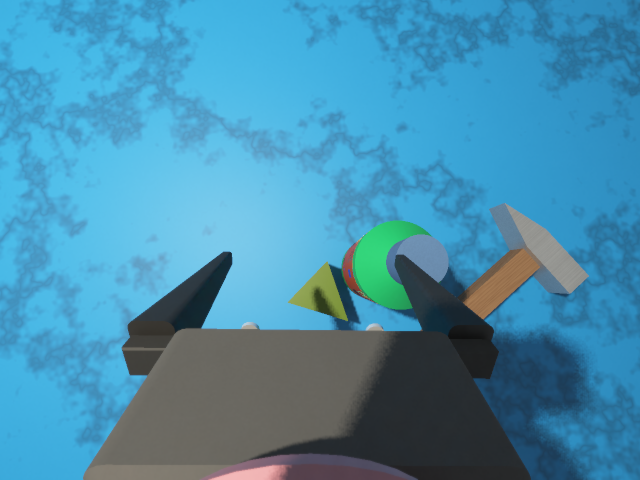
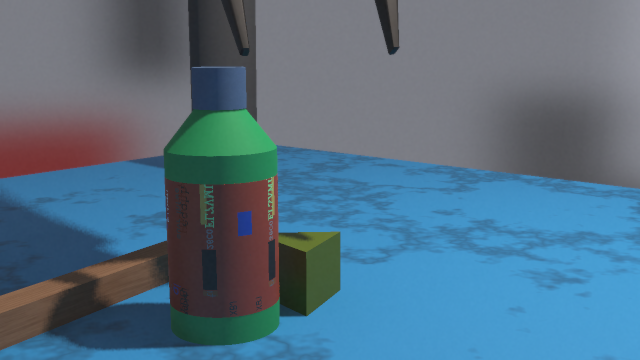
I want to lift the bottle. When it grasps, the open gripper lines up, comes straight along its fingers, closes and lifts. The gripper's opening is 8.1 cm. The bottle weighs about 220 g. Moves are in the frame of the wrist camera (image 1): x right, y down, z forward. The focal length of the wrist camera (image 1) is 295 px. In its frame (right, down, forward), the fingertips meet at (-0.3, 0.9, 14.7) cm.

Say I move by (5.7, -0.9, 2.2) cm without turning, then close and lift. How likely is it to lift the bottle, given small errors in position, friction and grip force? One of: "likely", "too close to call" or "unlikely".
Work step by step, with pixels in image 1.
Open fingertips: (343, 238) and (484, 241)
Their height above the table: 12.8 cm
Way in: clear.
The fingers overlap it by 1.6 cm from their tips.
Width at the pads: 2.7 cm
Once gripped, the pads press on it head-on.
Weight: about 220 g
Center of mass: (384, 266)
The pads can hold that.
Answer: likely

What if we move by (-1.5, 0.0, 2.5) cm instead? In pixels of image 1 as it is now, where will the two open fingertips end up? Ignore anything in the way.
(218, 255) and (358, 257)

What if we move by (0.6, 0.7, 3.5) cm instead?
(259, 265) and (391, 267)
